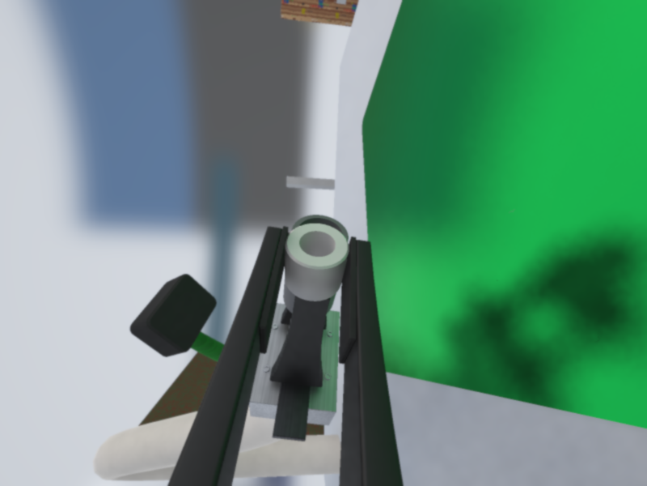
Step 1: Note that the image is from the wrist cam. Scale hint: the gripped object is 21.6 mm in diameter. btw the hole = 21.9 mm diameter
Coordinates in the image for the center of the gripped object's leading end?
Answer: [313, 277]

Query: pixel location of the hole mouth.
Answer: [320, 232]

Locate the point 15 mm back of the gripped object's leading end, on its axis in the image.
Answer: [316, 249]

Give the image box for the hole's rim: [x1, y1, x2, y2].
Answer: [297, 217, 342, 249]

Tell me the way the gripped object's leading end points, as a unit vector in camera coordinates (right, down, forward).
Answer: [-0.10, 0.71, 0.70]

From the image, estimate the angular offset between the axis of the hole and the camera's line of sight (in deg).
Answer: 47 degrees

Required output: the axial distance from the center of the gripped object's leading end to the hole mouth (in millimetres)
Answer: 8.3 mm

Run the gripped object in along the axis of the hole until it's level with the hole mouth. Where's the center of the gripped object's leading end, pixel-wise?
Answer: [310, 290]

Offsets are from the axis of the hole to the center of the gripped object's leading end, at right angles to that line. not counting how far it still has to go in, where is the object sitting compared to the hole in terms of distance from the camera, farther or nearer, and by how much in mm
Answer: nearer, 33.9 mm

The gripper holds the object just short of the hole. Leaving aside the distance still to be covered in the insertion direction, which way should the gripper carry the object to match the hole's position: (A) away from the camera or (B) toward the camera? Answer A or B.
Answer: A

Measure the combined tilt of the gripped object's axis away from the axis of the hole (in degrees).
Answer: 2 degrees
